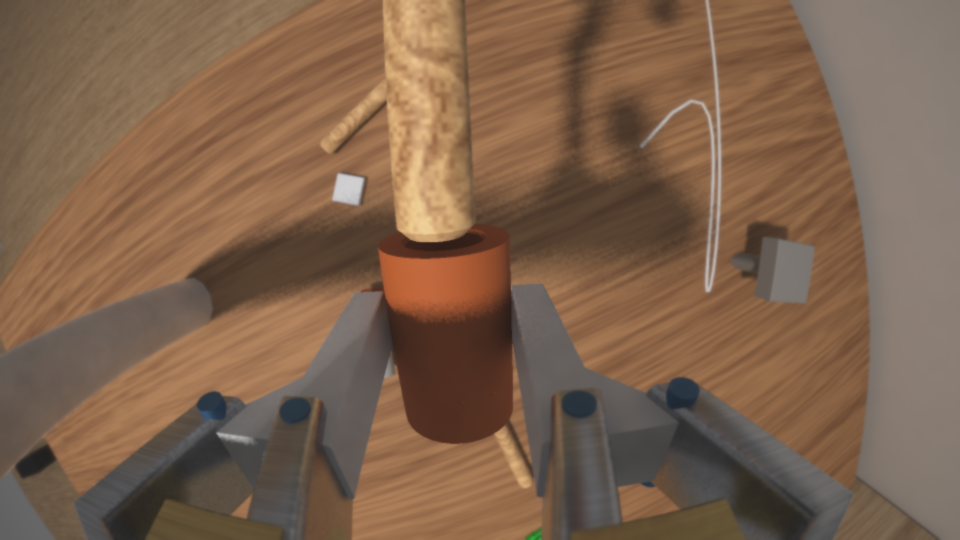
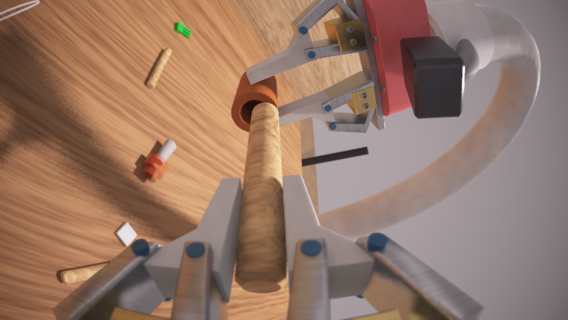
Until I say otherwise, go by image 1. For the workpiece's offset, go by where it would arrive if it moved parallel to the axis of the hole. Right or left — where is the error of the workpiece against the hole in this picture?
Left
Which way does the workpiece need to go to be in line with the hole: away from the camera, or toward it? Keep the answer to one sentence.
It needs to go away from the camera.
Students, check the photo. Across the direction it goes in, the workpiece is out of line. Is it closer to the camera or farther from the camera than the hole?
Closer
